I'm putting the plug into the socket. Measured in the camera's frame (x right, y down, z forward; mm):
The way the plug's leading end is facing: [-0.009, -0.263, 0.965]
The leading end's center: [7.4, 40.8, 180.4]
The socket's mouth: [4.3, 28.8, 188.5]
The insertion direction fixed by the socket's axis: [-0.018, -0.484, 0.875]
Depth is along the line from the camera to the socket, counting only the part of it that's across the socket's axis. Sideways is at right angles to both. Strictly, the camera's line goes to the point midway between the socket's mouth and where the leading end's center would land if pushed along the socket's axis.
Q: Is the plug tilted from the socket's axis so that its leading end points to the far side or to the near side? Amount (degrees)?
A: 14° to the far side
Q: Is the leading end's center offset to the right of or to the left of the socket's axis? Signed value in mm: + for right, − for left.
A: 2
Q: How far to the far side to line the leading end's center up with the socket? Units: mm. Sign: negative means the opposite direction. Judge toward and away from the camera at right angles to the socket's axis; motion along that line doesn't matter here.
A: -7
